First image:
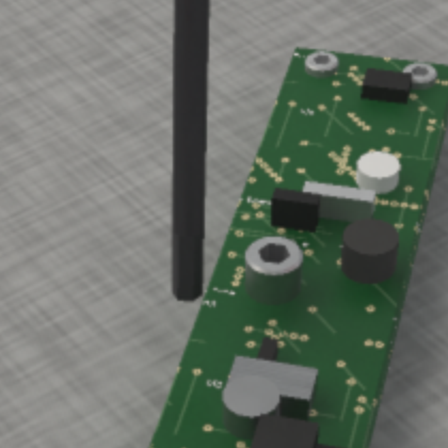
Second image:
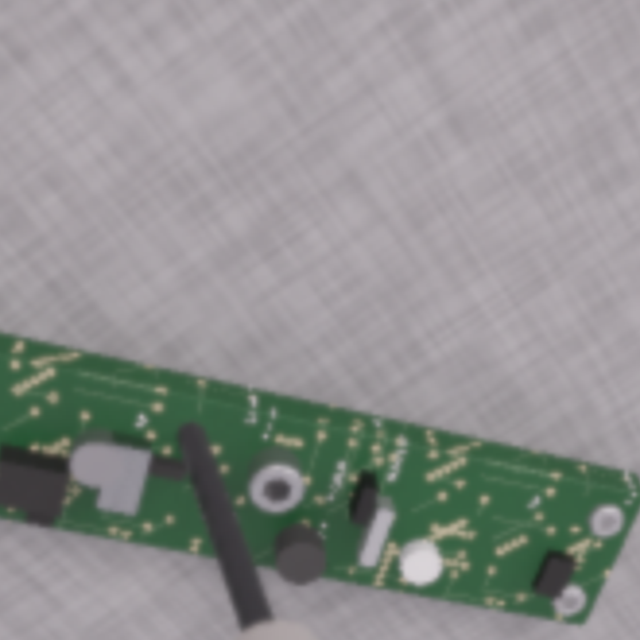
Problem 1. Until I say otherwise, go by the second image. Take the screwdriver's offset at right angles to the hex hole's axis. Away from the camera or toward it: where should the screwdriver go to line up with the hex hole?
Away from it
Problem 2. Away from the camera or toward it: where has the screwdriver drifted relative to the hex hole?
Toward it
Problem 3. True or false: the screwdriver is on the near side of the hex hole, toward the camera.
True
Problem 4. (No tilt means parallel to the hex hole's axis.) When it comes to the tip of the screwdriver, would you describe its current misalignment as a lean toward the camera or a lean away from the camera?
Toward
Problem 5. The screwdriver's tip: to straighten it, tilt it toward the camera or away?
Away, by 2.2°.
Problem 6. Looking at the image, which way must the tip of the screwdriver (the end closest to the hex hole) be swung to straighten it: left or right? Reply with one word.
right
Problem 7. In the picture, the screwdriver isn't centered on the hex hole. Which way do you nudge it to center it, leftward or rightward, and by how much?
Rightward, 11.6 mm
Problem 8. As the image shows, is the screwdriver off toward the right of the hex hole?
No
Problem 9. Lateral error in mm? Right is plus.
-11.6 mm
